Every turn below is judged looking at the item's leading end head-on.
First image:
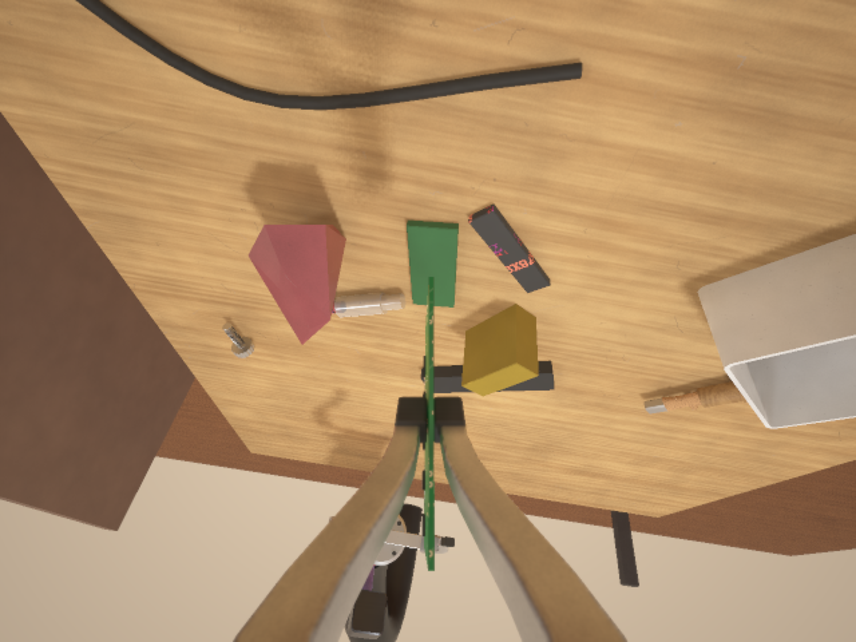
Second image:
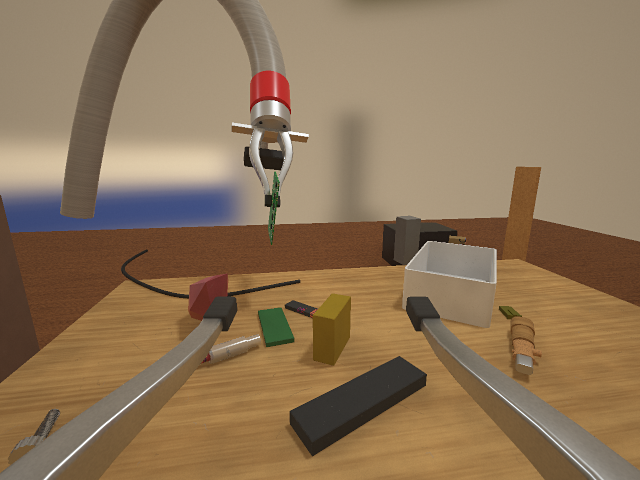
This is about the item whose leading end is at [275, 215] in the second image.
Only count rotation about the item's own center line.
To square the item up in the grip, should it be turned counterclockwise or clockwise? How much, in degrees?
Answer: 0 degrees
